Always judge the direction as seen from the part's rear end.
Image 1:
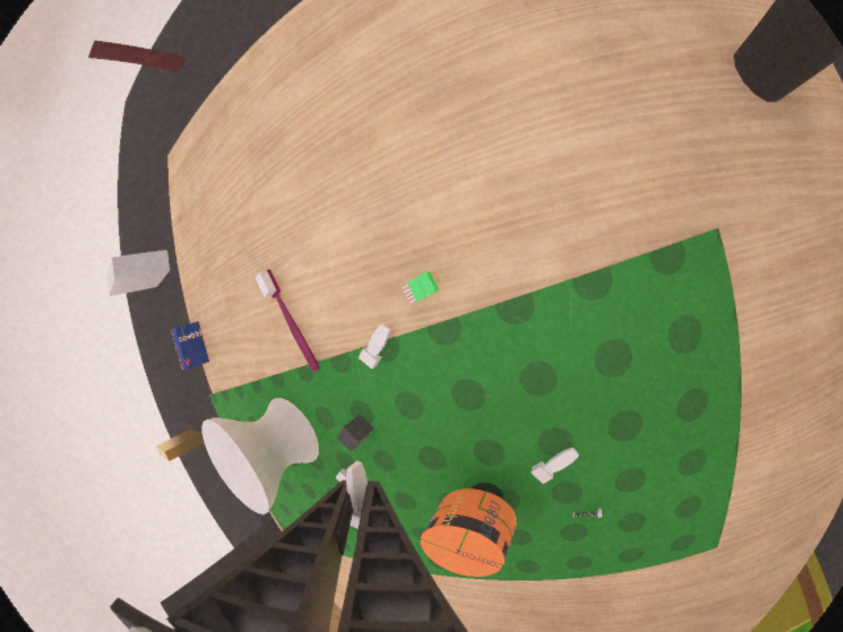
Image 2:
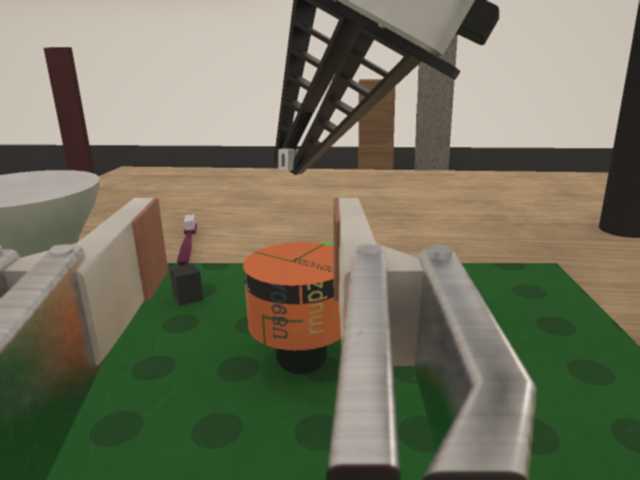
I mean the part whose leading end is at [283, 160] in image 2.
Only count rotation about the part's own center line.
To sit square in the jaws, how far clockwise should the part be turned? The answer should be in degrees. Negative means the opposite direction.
-27.9
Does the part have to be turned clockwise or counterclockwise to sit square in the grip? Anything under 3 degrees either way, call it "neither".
Counterclockwise
